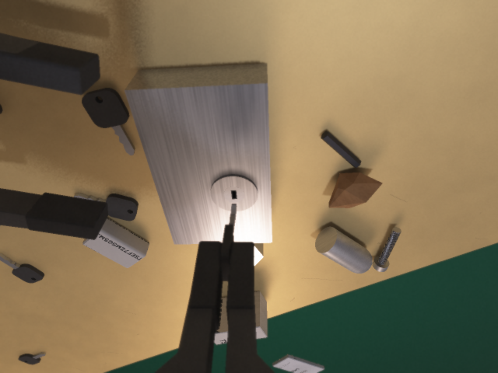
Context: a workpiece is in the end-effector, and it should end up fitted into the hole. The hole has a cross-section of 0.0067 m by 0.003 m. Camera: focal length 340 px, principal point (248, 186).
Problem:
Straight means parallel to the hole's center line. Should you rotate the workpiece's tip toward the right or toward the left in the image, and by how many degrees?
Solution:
Toward the left, 2°

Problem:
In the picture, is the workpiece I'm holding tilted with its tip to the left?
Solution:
No

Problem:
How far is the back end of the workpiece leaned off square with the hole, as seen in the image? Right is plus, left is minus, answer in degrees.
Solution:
-2°

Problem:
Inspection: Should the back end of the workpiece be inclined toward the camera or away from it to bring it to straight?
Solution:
The back end should be inclined 2° away from the camera.

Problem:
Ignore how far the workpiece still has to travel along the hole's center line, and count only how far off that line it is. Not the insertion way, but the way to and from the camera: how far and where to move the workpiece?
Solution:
9 mm farther from the camera
